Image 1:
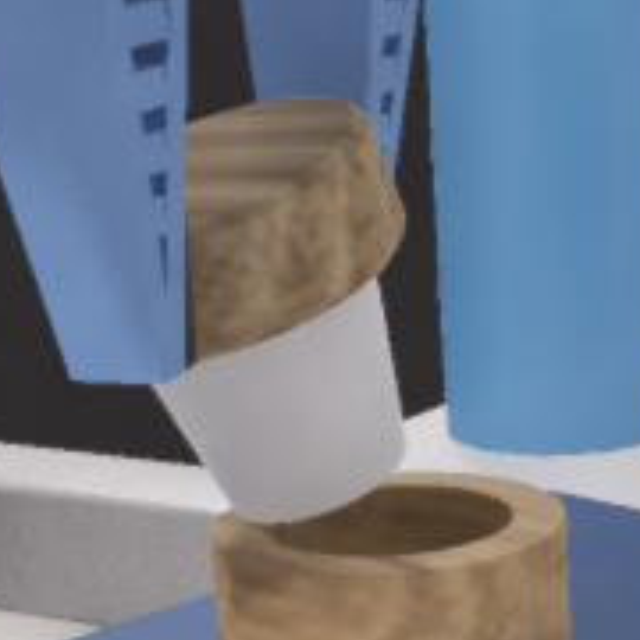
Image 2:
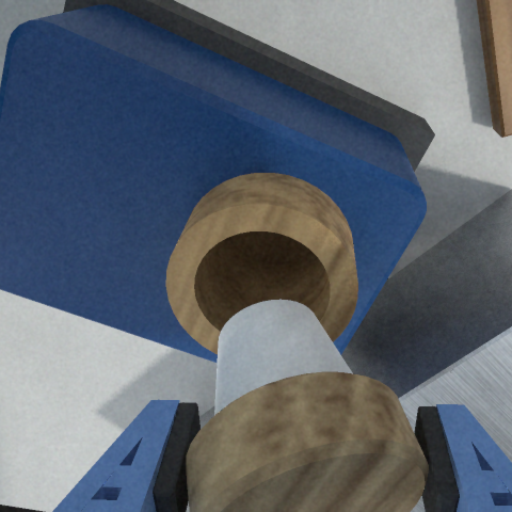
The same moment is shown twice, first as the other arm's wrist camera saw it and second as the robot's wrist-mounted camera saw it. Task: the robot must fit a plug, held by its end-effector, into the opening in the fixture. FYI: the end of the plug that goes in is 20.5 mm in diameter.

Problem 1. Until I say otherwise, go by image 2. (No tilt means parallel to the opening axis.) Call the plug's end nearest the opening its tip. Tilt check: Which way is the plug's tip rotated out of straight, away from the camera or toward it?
The tip is rotated 9° toward the camera.

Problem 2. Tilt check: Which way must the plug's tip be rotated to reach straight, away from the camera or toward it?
The tip must be rotated 9° away from the camera.

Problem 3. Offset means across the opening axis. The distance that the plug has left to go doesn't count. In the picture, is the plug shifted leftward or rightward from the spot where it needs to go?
It's shifted rightward.

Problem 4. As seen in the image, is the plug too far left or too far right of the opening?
Too far right

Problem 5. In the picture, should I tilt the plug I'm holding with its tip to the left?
No

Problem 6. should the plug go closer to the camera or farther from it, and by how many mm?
closer to the camera, 5.4 mm

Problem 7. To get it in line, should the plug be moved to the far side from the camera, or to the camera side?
To the camera side, 5.4 mm.
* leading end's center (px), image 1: [319, 473]
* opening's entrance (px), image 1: [388, 519]
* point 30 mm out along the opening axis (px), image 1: [368, 167]
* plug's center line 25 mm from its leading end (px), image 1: [214, 211]
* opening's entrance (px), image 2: [262, 291]
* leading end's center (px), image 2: [269, 336]
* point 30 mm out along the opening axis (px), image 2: [238, 443]
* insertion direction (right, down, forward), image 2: [0.00, -0.48, 0.88]
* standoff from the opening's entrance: 4.1 mm
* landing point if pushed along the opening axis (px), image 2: [271, 320]
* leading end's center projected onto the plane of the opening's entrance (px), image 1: [322, 519]

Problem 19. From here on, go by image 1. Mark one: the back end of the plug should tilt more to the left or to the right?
right

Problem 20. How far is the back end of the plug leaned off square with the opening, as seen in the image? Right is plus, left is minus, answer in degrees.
-16°
